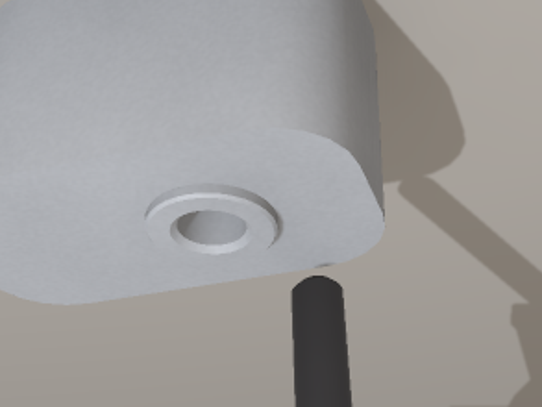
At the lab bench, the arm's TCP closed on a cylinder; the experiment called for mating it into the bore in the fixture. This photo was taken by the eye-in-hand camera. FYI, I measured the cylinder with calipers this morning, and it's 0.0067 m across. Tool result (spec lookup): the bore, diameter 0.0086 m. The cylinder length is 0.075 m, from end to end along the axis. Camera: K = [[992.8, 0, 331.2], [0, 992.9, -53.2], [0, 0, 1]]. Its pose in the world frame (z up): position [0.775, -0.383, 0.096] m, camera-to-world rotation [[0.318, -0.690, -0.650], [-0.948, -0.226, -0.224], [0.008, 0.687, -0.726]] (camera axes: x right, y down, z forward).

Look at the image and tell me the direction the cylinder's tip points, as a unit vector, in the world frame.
[-0.10, 0.02, -0.99]

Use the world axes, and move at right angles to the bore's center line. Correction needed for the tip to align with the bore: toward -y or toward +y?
+y

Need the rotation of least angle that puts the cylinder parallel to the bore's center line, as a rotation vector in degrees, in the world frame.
[-1, -6, 0]

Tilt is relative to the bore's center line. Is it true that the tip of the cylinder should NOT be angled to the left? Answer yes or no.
yes

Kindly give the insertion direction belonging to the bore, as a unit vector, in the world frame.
[0.00, 0.00, -1.00]

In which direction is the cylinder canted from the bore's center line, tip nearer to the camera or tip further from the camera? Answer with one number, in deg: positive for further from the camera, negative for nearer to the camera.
5

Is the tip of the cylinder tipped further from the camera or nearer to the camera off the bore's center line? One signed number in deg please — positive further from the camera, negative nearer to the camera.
5

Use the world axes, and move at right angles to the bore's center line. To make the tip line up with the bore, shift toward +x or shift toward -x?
+x

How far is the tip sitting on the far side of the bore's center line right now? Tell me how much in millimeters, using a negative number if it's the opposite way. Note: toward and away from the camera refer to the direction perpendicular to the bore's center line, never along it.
9.9

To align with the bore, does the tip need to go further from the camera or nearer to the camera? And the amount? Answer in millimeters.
9.9 mm nearer
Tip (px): [316, 285]
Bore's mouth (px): [211, 232]
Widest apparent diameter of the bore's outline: 70 px
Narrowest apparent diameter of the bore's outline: 37 px
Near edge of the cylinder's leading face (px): [317, 275]
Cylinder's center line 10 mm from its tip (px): [320, 359]
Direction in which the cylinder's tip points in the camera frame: [-0.06, -0.62, 0.78]
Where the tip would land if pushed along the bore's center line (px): [316, 275]
